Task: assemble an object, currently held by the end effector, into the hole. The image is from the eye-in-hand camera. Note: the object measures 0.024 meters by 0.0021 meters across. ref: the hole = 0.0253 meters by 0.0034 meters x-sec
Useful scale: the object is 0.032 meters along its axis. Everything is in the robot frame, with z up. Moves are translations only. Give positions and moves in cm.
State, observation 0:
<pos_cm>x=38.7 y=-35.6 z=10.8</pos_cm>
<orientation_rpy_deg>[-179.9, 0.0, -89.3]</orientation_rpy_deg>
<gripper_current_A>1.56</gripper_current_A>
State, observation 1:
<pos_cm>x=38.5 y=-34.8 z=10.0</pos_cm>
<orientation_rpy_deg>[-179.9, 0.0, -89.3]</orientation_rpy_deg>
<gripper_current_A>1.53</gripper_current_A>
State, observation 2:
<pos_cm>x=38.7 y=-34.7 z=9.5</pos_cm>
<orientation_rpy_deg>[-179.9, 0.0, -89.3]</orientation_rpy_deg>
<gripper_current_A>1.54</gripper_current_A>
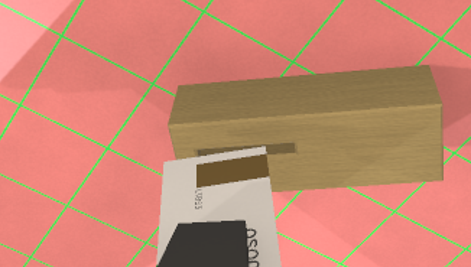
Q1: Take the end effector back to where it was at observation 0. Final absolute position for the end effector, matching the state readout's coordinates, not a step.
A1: x=38.7 y=-35.6 z=10.8
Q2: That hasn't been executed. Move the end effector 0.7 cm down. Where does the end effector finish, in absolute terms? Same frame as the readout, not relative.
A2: x=38.7 y=-34.7 z=8.8
